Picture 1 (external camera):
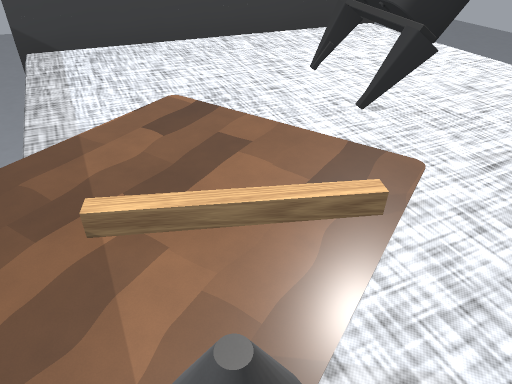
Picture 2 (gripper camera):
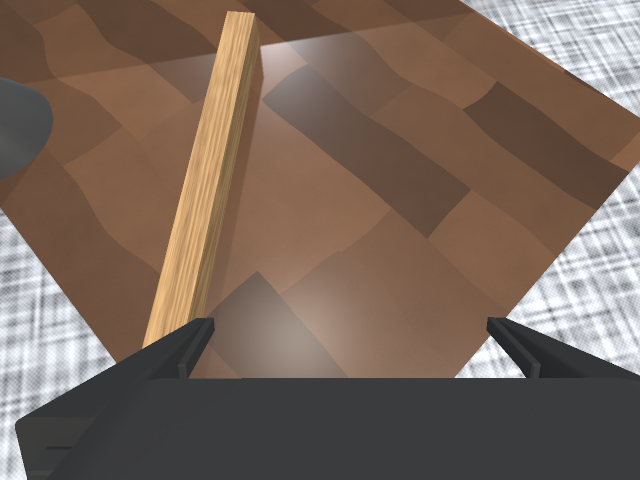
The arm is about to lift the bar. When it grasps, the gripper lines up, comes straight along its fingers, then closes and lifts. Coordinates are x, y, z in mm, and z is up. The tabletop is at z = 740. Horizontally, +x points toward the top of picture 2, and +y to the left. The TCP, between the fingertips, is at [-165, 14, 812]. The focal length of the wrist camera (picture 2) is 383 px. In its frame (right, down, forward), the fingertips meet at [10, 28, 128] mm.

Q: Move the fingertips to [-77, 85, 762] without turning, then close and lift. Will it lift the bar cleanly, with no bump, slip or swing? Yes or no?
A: Yes

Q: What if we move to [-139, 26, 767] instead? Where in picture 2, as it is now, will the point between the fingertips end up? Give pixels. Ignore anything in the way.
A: [315, 279]

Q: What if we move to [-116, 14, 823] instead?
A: [349, 176]

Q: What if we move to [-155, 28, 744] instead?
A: [312, 322]

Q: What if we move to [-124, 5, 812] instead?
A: [369, 209]

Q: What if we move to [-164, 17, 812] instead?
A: [341, 318]

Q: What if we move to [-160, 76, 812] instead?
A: [167, 308]
